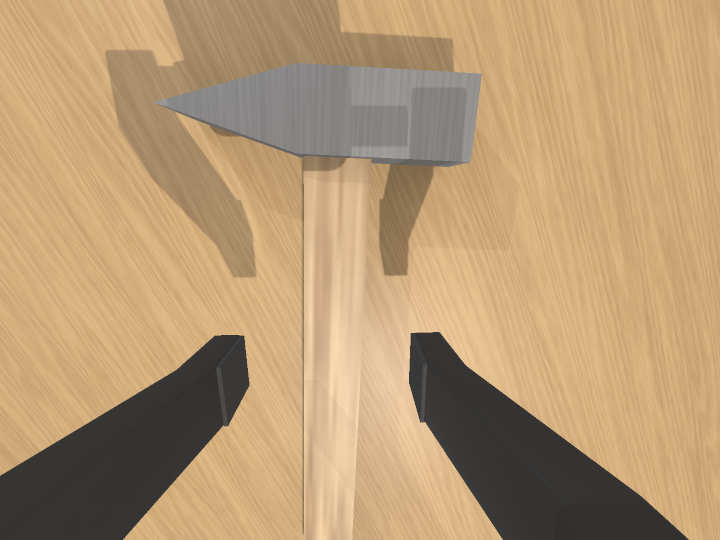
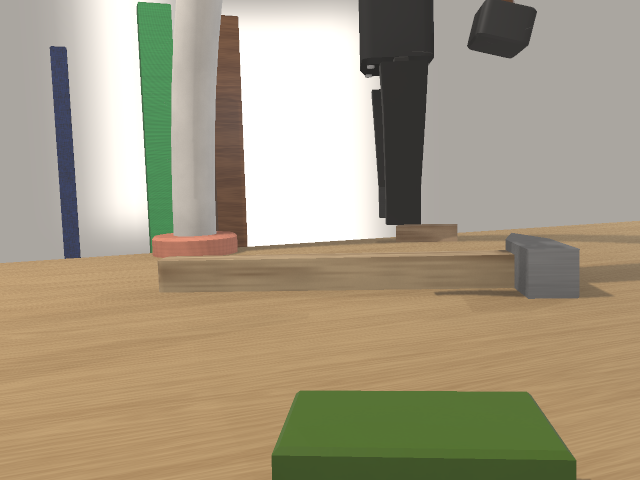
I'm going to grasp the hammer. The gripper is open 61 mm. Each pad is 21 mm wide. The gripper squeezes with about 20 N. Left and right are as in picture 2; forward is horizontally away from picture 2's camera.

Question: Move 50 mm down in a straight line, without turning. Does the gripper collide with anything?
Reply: Yes.
